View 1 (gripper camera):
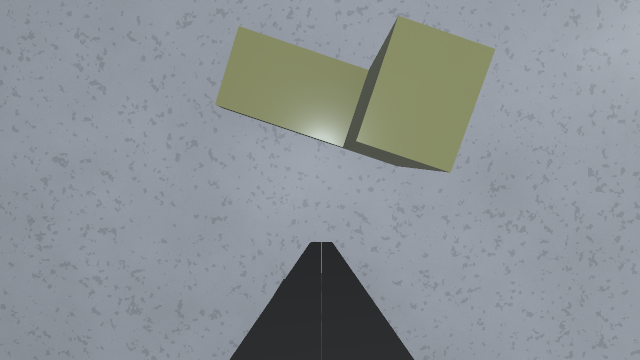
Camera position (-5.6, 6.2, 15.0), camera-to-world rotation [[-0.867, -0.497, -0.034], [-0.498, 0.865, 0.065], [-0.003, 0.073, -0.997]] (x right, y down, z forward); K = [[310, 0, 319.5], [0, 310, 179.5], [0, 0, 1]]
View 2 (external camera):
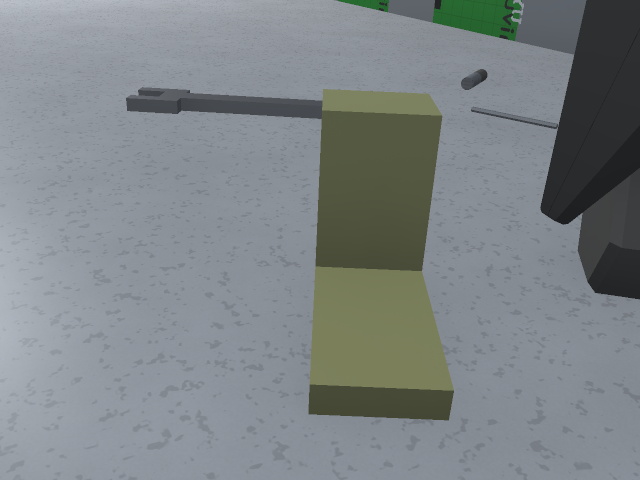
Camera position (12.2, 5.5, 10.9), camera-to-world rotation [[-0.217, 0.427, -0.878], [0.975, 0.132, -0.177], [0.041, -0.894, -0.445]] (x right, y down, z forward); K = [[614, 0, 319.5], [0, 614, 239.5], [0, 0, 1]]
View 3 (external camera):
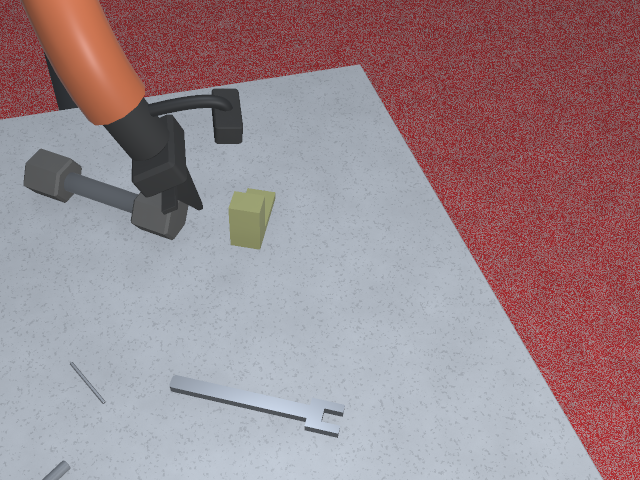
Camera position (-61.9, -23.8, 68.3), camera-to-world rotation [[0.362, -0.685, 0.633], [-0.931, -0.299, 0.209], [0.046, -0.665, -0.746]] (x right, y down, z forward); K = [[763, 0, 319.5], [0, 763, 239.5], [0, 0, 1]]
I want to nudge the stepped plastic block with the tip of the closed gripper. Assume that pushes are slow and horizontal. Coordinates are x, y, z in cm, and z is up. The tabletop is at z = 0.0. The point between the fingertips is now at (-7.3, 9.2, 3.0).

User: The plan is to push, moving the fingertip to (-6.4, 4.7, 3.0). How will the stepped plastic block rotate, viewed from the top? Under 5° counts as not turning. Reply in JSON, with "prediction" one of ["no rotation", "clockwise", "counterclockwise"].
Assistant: {"prediction": "no rotation"}

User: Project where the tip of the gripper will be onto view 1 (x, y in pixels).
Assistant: (358, 133)

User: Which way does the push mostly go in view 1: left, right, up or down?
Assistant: up
